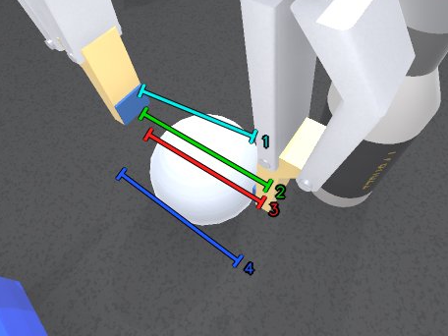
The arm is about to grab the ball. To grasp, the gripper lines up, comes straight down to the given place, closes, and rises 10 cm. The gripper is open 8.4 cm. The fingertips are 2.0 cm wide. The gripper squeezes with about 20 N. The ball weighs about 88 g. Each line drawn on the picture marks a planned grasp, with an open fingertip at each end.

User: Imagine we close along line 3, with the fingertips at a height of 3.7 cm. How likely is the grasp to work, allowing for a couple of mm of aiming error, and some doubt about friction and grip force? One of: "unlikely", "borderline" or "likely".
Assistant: likely
